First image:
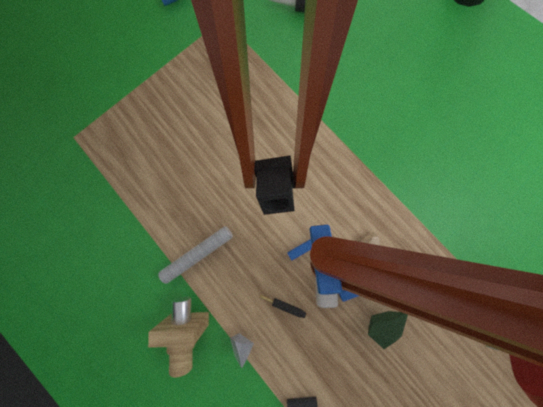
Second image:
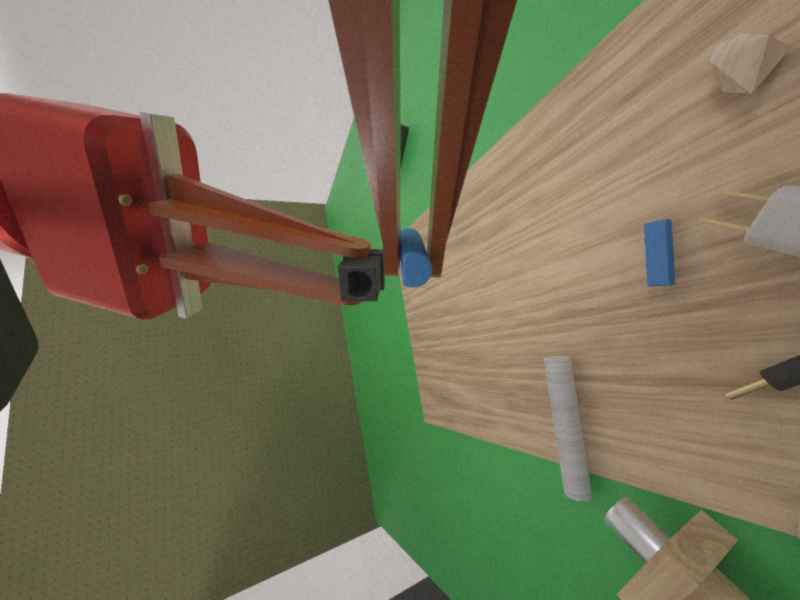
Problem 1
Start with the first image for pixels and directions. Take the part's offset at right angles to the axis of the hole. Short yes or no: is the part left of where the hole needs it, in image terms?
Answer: No
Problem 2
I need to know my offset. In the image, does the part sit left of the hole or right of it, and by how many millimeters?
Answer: Right of it, 21.7 mm
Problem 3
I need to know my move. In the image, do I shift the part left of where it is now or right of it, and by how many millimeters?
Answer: Left of it, 21.7 mm
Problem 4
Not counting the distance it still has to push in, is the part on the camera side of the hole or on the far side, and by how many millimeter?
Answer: On the far side, 22.8 mm.
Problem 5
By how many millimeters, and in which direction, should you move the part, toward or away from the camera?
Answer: 22.8 mm toward the camera
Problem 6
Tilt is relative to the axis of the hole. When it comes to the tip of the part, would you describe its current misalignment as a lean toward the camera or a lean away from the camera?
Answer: Toward
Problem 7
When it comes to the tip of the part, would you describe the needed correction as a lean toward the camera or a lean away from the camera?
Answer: Away
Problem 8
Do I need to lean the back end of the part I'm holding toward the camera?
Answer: Yes.
